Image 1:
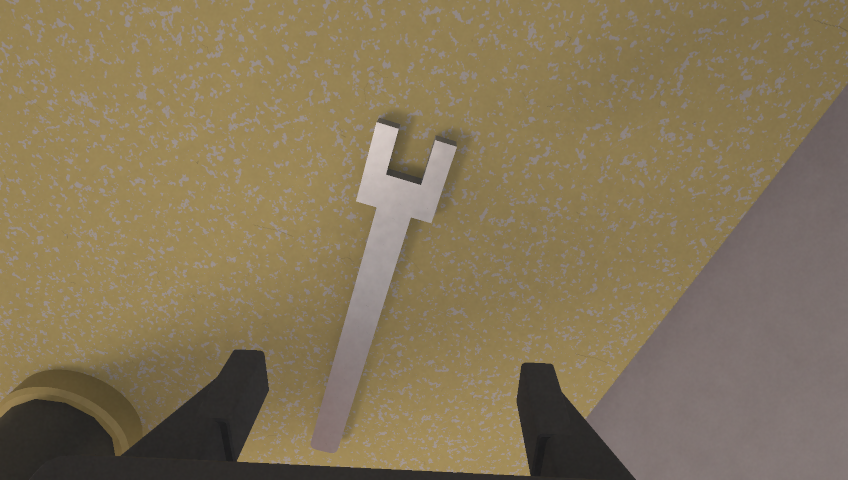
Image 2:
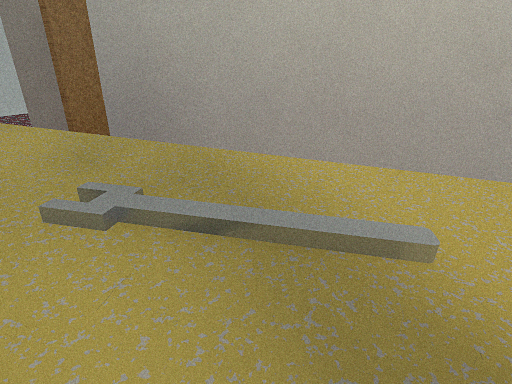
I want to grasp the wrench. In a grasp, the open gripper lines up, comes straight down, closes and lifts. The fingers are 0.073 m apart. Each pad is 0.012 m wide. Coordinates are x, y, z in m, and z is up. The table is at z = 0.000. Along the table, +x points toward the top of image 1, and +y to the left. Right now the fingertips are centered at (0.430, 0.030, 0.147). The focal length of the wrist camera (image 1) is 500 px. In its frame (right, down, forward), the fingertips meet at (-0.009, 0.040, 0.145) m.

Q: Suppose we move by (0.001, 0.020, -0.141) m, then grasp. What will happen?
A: It swings in the fingers, since they grip too far from its center of mass.

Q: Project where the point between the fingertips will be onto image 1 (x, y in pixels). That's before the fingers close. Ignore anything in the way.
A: (379, 203)

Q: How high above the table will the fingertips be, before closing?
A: 0.006 m

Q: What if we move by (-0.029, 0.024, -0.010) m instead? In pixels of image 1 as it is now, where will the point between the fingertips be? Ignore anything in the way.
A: (324, 425)

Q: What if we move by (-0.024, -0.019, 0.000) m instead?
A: (455, 439)
